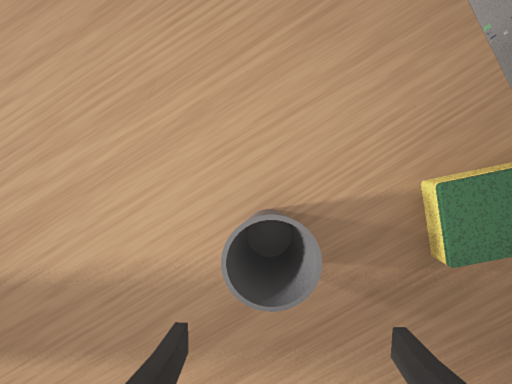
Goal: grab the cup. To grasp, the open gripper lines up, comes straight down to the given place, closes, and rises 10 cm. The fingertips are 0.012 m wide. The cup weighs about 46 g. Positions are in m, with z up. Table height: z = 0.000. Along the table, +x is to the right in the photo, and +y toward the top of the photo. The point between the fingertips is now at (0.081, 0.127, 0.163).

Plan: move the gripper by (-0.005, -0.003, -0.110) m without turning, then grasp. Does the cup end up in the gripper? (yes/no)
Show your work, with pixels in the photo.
Open fingertips: (219, 251) and (321, 252)
Their height above the table: 0.053 m
Way in: clear.
The fingers overlap it by 0.022 m from their tips.
Width at the pads: 0.065 m
Once gripped, the pads press on it about 5° from head-on.
Weight: about 46 g
Center of mass: (270, 246), 0.001 m horizontally from the middle of where it's gripped
The pads can hold that.
Answer: yes
